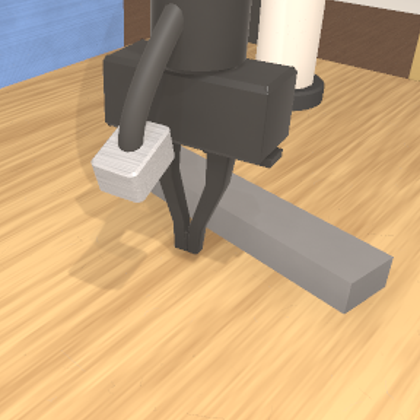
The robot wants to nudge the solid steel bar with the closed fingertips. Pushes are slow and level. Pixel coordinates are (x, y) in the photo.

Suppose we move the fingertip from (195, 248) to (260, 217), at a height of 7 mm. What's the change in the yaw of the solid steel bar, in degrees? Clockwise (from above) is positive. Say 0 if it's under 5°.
-20
